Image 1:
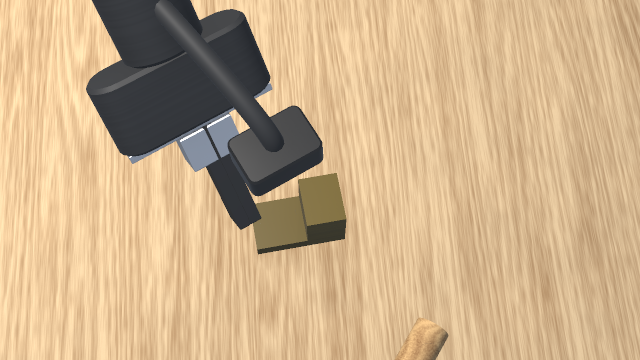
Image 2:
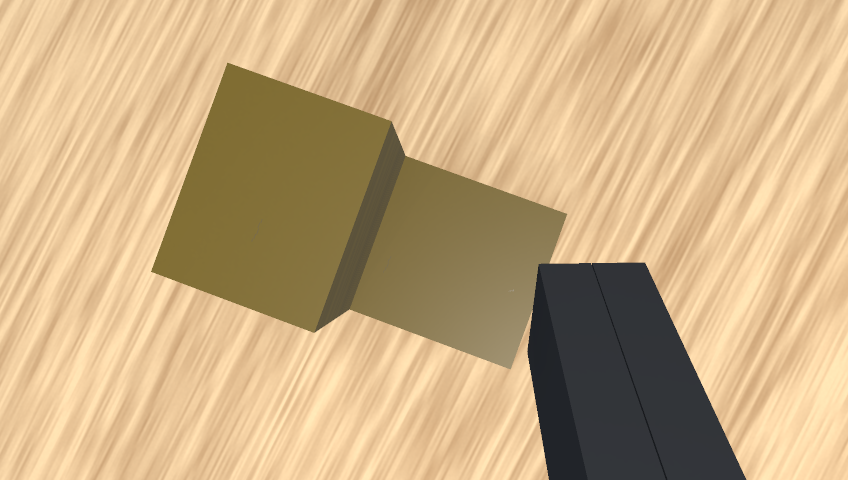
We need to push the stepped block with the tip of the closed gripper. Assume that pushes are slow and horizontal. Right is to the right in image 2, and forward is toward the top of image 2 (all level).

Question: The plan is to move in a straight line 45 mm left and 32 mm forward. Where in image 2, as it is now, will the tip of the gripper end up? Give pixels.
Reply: (348, 140)

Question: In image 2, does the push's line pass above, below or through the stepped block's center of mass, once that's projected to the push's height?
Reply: Above it

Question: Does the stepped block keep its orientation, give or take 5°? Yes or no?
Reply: No

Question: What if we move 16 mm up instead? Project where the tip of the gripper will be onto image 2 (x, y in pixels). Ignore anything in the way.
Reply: (605, 316)

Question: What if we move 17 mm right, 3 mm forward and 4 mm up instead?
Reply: (678, 289)
